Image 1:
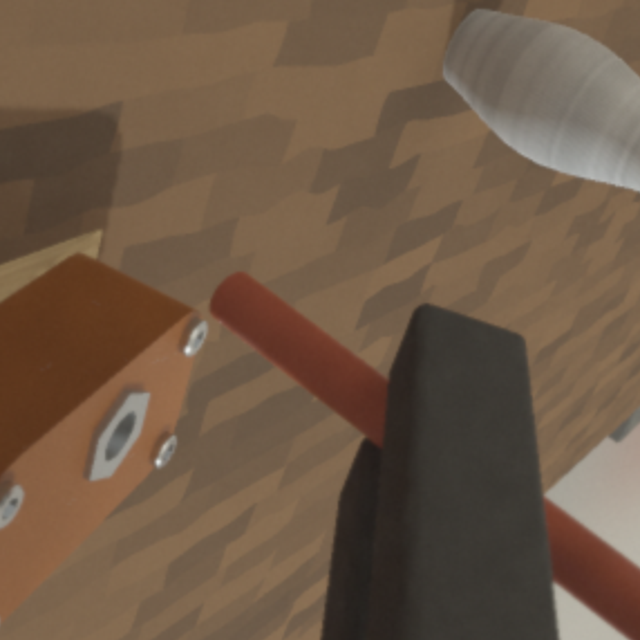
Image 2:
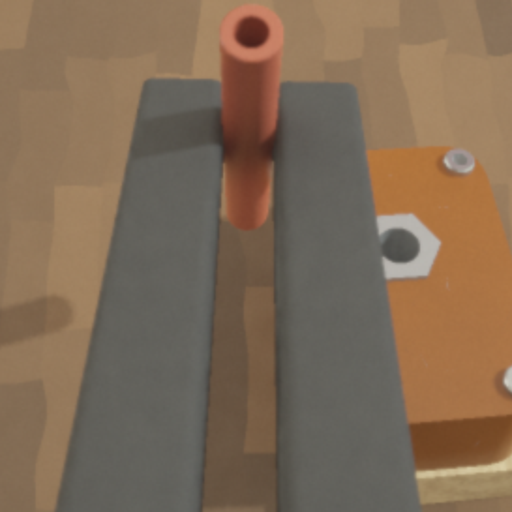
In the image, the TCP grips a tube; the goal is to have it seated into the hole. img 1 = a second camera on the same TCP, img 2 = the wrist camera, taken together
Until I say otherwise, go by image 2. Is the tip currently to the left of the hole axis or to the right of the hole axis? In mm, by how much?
Left, 29.9 mm

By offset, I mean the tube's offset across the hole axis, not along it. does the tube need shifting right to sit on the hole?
yes

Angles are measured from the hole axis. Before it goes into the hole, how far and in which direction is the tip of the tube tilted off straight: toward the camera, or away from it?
20° away from the camera

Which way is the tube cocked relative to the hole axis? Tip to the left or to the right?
Left

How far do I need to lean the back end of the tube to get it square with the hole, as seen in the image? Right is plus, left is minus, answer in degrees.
-2°
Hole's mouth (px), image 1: (120, 436)
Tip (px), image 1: (230, 295)
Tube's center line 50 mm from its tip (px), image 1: (496, 498)
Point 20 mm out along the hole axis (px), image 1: (234, 494)
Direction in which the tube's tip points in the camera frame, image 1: [-0.75, -0.54, 0.38]
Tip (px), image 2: (247, 210)
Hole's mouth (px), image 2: (398, 245)
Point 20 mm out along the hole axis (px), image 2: (412, 183)
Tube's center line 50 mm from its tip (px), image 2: (249, 113)
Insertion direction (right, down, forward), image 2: [-0.04, 0.68, 0.73]
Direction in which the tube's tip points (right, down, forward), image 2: [-0.04, 0.39, 0.92]
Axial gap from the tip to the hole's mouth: 9.5 mm
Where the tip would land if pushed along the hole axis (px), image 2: (246, 238)
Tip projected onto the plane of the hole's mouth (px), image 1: (172, 266)
